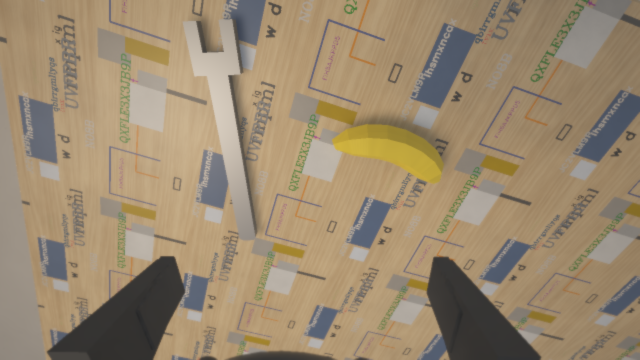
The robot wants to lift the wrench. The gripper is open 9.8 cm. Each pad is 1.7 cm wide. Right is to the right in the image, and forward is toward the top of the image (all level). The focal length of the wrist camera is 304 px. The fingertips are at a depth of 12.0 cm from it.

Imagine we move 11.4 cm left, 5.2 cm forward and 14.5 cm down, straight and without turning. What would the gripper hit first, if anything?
Nothing

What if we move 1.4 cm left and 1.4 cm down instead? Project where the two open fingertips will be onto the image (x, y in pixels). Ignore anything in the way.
(162, 250) and (386, 250)

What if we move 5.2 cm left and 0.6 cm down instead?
(63, 261) and (296, 262)
